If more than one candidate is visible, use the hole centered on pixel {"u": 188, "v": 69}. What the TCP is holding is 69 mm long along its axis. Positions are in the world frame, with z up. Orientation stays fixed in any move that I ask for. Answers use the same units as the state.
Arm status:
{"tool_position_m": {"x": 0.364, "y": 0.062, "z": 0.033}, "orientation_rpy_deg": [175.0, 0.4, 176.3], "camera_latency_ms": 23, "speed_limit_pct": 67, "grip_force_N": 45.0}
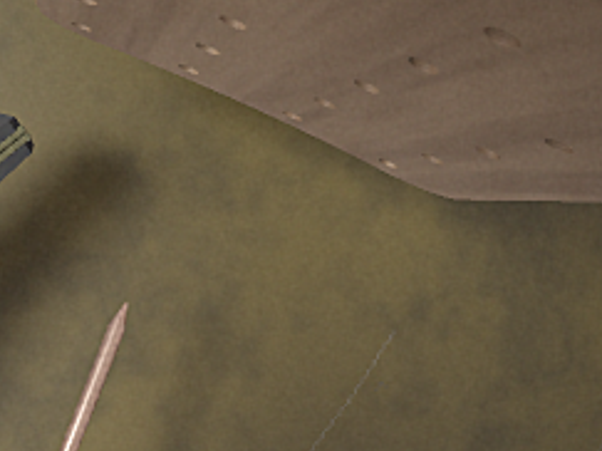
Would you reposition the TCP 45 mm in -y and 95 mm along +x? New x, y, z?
{"x": 0.459, "y": 0.017, "z": 0.033}

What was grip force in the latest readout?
45.0 N
